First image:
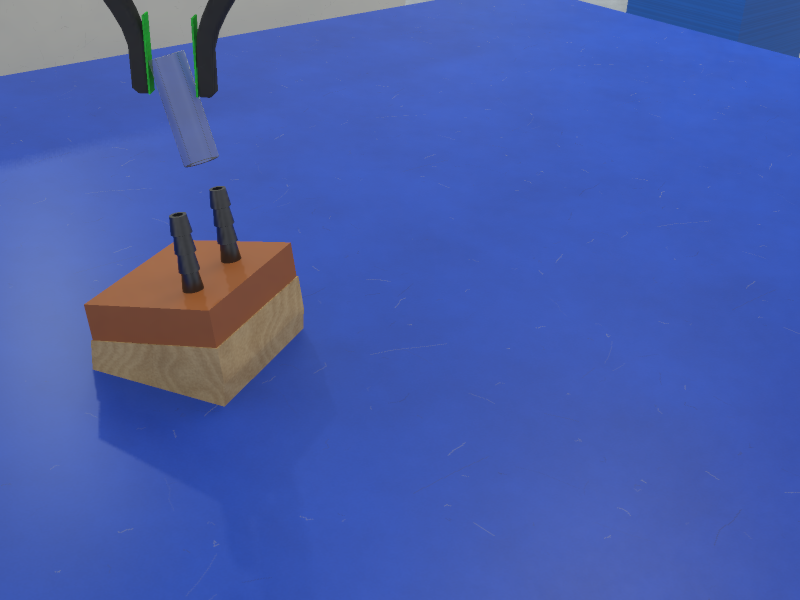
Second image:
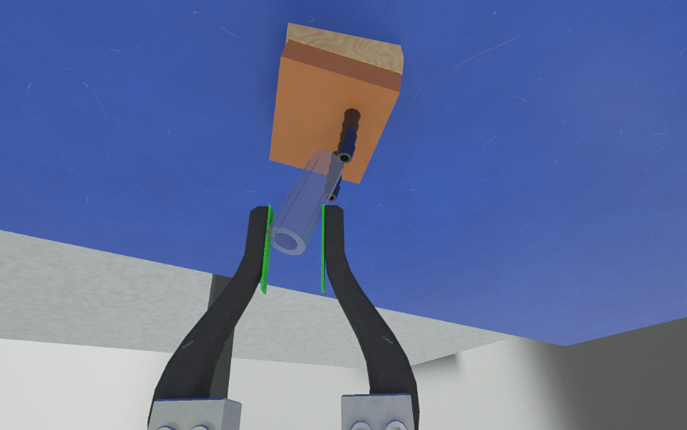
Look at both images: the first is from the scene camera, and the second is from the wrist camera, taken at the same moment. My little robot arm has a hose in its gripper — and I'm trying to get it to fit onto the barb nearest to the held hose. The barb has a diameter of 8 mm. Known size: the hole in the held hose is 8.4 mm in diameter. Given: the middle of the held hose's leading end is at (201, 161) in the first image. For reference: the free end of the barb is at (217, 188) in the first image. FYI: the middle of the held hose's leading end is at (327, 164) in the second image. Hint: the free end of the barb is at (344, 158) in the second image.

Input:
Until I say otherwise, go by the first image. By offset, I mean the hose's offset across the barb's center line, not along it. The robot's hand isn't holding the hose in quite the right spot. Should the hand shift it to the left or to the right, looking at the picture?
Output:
It should shift it to the right.
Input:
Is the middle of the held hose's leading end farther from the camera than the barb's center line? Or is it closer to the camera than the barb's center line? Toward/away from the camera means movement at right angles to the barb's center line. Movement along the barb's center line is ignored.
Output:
farther
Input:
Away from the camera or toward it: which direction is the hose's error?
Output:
Away from the camera.
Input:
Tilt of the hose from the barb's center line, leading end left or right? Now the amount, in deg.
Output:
right, 7 deg
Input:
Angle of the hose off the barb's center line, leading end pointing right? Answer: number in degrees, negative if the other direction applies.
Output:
7
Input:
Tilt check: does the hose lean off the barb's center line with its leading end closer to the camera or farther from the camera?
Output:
closer
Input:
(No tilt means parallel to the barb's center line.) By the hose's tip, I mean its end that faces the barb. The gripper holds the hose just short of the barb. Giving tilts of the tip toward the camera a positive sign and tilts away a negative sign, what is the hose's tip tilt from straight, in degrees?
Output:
+9°
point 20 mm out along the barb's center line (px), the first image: (207, 137)
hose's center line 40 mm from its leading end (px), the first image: (167, 58)
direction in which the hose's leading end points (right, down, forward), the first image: [0.28, 0.92, 0.26]
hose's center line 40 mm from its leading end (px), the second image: (287, 238)
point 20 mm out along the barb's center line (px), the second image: (337, 194)
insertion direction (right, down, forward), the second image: [0.13, -0.79, 0.60]
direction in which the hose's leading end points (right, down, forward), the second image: [0.30, -0.70, 0.65]
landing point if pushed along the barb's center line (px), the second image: (330, 148)
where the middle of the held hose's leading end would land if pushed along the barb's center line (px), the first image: (206, 185)
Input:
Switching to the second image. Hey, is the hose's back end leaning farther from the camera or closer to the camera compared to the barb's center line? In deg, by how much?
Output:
closer, 4 deg
